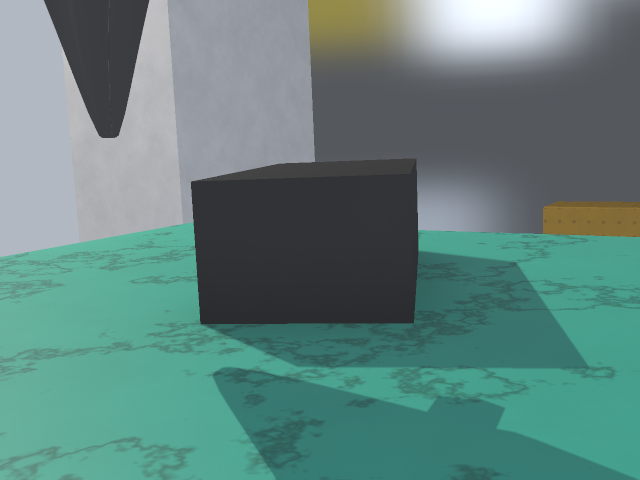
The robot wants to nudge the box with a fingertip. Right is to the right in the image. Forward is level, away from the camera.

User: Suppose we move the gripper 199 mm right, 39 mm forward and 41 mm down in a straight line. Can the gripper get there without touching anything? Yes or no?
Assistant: No
